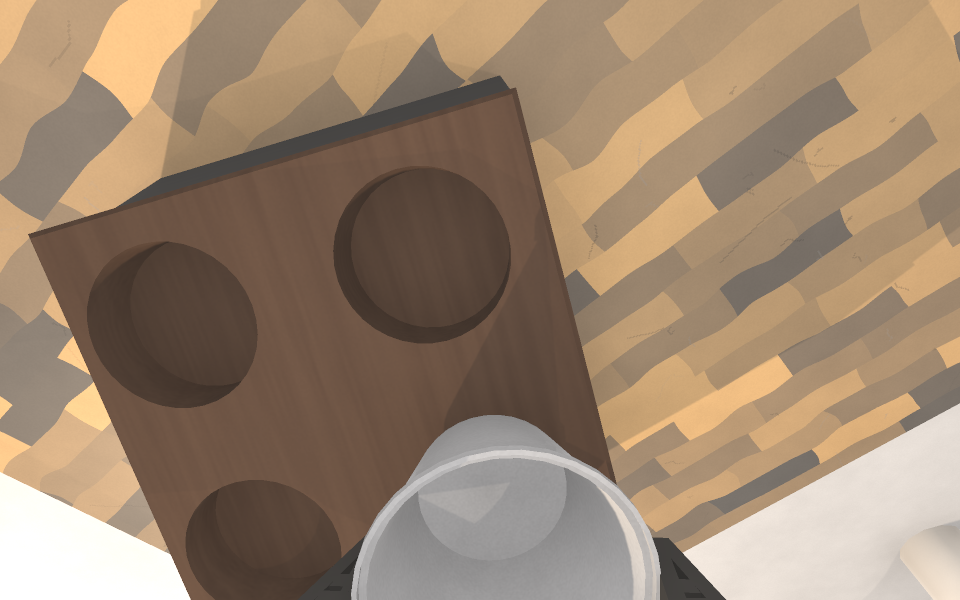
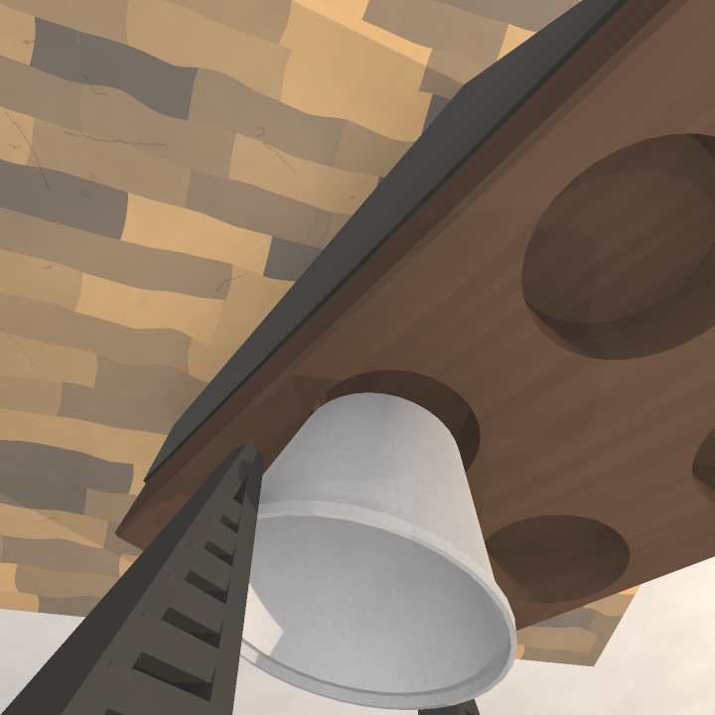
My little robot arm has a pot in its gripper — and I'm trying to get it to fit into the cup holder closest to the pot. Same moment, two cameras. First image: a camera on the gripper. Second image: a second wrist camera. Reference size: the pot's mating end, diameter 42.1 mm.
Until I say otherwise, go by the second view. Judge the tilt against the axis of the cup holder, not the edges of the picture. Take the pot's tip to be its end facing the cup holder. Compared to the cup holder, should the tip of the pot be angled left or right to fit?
Left.
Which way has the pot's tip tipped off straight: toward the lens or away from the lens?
Away from the lens, by 1.6°.
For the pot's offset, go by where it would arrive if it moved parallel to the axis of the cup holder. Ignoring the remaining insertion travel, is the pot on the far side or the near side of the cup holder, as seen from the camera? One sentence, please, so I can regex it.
It is on the far side.
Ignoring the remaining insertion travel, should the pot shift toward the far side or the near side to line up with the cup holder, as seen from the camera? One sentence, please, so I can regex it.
It should shift toward the near side.
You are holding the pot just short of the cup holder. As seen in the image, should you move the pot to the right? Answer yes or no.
Yes
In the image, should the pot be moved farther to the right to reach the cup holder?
Yes
